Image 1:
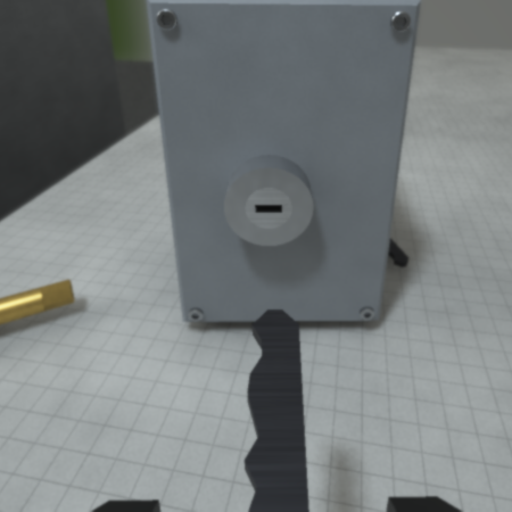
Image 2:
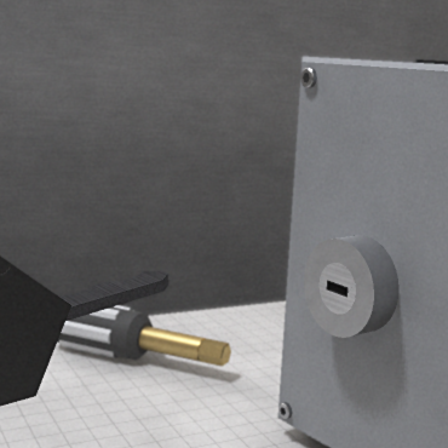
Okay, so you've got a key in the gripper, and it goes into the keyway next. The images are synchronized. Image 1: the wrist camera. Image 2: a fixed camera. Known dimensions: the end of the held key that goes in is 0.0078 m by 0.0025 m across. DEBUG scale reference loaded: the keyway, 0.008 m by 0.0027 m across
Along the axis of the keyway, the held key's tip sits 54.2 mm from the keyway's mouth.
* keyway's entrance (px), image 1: (268, 208)
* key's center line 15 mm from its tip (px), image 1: (274, 403)
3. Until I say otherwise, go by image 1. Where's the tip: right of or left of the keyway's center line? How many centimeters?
0.17 cm right
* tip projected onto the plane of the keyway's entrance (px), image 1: (274, 176)
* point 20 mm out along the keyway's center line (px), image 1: (267, 248)
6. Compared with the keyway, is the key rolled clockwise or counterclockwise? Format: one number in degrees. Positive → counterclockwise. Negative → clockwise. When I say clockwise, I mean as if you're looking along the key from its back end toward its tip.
0
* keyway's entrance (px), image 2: (337, 288)
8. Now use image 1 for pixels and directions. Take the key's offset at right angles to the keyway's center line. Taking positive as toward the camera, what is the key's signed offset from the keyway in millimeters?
+10.6 mm
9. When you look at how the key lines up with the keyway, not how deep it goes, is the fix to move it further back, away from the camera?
Yes
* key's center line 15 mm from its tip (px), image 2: (101, 296)
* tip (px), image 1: (275, 314)
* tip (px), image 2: (165, 277)
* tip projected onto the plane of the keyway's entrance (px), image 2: (345, 251)
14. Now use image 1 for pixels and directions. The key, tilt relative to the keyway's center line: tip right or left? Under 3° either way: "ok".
ok
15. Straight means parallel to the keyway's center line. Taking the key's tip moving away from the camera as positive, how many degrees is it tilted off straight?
-7°
